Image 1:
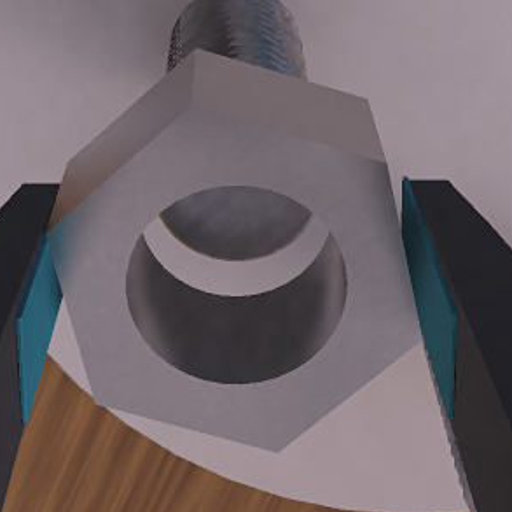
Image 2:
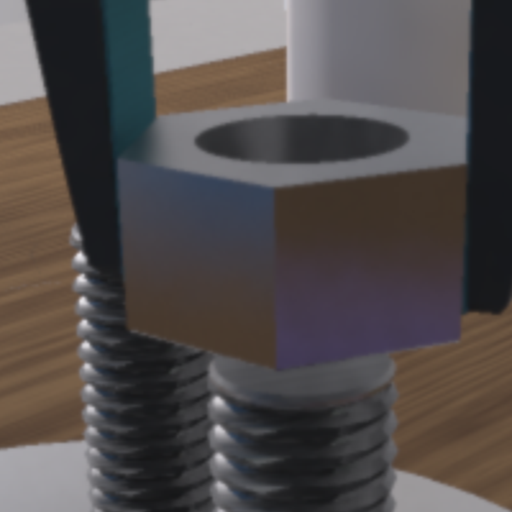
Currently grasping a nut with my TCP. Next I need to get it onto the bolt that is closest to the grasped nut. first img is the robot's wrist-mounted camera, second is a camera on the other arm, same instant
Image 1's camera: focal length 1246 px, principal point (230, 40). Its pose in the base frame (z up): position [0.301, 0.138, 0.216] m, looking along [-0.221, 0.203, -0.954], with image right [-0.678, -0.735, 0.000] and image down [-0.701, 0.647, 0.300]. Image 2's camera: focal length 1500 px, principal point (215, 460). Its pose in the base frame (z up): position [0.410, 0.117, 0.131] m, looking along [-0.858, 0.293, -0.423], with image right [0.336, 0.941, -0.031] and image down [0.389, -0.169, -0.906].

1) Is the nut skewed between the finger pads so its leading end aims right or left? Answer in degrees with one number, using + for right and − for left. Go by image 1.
0

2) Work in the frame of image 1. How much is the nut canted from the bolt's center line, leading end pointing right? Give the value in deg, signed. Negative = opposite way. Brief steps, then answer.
Leading end at (235, 209)
20 mm back along its center line: (236, 285)
If it were straight, that would be at (236, 285)
The difference has a component of 0.1 px left
At about 8.89 px/mm, that's 0.1 / 8.89 = 0.0 mm
Its back end leans asin(0.0 / 20) = 0° that way
So: 0

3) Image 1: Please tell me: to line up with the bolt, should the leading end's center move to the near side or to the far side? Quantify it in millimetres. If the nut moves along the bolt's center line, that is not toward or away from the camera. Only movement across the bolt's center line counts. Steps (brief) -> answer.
Image 1: leading end at (235, 209), bolt at (236, 185)
Image 2: leading end at (302, 305), bolt at (301, 361)
Let g be the gap along the axis, d the offset away from image 1's camera, and s the offset to the right in image 1
s ≈ -0.2 mm
In image 1 it looks 3.0 mm out along the axis: 0.41 g + 0.91 d = 3.0
In image 2 it looks 6.8 mm out along the axis: 0.93 g + 0.34 d + 0.12 s = 6.8
Solving: g = 7.3 mm, d = 0.0 mm
So: 0.0 mm

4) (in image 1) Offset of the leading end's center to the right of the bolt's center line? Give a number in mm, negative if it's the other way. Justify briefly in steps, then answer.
Leading end at (235, 209), bolt at (236, 185)
Gap along the axis ≈ 7.4 mm
Pushed straight on, it lands at (235, 185)
Its miss has a component of 1.3 px left
Scale that way ≈ 7.5 px/mm
Offset = 1.3 / 7.5 = 0.2 mm
So: -0.2

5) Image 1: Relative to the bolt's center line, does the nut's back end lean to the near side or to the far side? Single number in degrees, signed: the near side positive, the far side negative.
0

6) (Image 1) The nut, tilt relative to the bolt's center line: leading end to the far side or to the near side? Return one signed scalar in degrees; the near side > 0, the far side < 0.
0
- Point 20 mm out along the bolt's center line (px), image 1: (237, 255)
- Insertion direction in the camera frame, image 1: [0.00, -0.30, 0.95]
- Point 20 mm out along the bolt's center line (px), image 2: (300, 203)
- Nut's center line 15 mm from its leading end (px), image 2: (301, 183)
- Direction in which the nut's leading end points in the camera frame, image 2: [0.03, 0.91, 0.42]
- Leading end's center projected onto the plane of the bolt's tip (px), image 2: (303, 362)
